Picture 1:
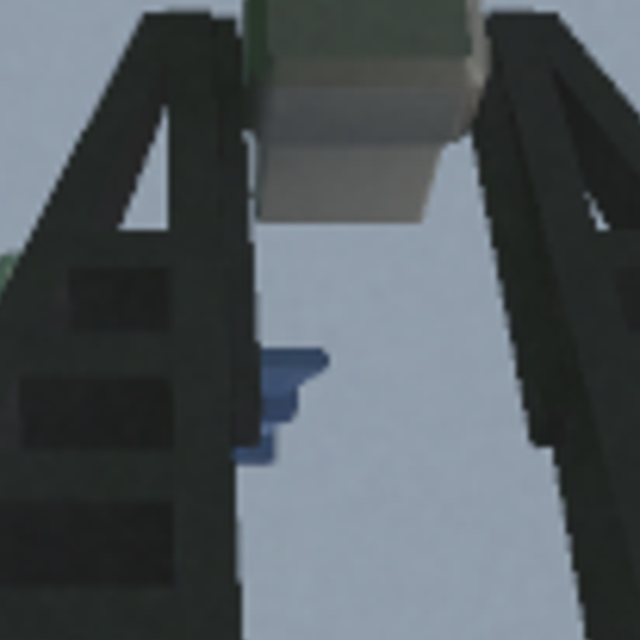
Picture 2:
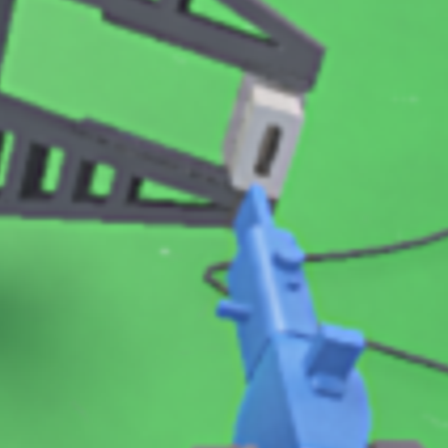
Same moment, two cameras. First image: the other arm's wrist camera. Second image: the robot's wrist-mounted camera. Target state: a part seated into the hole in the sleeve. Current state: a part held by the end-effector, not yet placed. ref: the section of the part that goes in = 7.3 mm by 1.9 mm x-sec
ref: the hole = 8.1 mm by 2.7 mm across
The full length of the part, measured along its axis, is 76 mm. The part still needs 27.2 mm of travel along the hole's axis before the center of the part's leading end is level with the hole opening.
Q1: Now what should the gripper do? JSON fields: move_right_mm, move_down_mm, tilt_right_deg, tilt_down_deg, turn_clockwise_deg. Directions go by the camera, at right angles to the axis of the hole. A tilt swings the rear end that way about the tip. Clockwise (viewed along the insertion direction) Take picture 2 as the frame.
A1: {"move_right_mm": 3.7, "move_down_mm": -0.9, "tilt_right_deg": -6, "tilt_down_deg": -17, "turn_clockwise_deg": -3}

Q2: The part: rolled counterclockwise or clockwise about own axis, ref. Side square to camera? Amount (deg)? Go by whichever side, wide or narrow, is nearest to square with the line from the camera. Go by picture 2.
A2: Clockwise, 33°

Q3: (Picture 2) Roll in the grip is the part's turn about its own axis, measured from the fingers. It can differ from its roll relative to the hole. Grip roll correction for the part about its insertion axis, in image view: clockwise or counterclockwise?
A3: counterclockwise
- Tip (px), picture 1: (291, 358)
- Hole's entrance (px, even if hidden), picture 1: (336, 179)
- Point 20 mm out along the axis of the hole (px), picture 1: (316, 289)
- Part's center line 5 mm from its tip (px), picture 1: (273, 369)
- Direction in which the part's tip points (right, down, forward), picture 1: [0.25, -0.36, -0.90]
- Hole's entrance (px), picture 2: (267, 151)
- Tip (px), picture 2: (248, 206)
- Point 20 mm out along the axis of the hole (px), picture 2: (273, 186)
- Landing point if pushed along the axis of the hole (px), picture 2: (243, 157)
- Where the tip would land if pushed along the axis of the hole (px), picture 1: (314, 217)

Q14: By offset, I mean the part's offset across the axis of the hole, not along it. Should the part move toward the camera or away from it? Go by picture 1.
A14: away
